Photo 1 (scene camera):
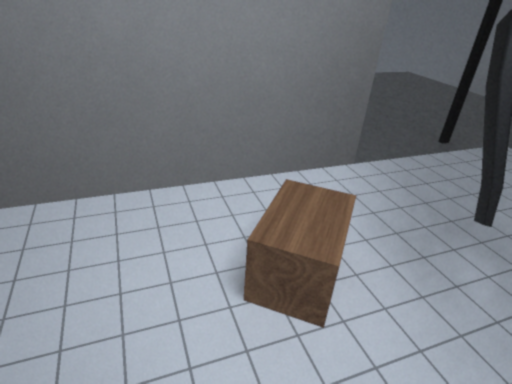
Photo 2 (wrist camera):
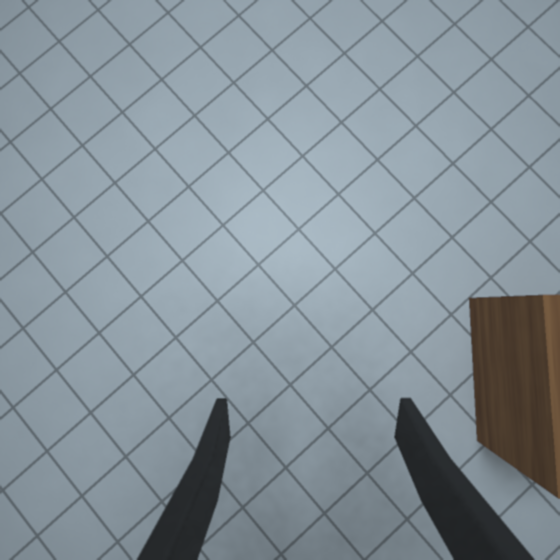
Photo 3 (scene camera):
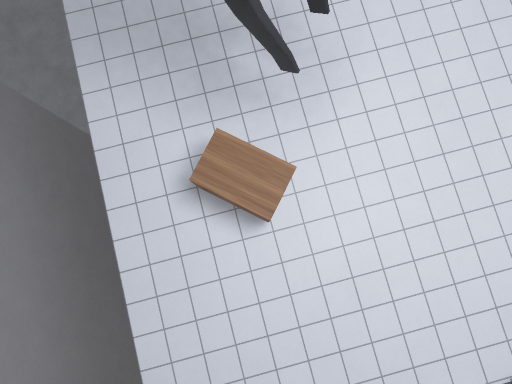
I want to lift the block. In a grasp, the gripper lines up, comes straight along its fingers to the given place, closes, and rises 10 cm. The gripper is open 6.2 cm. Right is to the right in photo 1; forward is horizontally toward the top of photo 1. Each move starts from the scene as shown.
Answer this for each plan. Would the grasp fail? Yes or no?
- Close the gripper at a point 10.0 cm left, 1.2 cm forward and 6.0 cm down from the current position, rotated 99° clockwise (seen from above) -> Yes
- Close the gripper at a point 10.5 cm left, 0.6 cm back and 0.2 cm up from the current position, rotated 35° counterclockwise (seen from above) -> Yes
